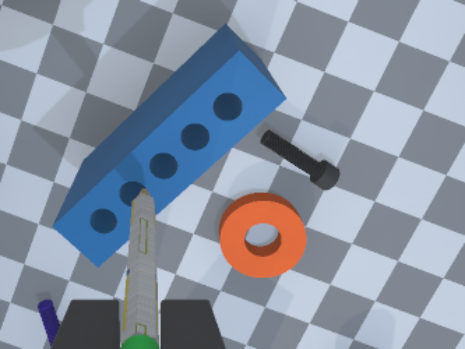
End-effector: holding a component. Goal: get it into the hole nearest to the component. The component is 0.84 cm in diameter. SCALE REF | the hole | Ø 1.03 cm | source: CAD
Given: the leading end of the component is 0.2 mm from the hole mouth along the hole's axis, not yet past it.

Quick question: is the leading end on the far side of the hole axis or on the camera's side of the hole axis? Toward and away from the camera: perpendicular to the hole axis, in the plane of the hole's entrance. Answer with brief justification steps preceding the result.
Leading end at (144,188), hole at (133,194)
Gap along the axis ≈ 0.2 mm
Pushed straight in, it lands at (144,187)
Its miss has a component of 8.2 px towards the camera
Scale that way ≈ 2.5 px/mm
Offset = 8.2 / 2.5 = 3.3 mm
Final answer: Camera's side
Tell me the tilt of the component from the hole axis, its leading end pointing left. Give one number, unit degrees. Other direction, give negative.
3
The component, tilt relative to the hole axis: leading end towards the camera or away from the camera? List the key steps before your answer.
If it were straight, the component would be seen about 25° from end-on
It's seen about 21° from end-on
Its rear end leans 25 - 21 = 4° towards the camera, so its leading end points away from the camera
Final answer: Away
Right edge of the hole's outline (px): (146,196)
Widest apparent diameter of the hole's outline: 28 px
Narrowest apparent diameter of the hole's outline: 25 px
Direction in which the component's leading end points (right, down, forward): [-0.01, -0.18, 0.98]
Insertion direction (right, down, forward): [0.05, -0.25, 0.97]
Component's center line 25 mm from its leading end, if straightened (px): (138,221)
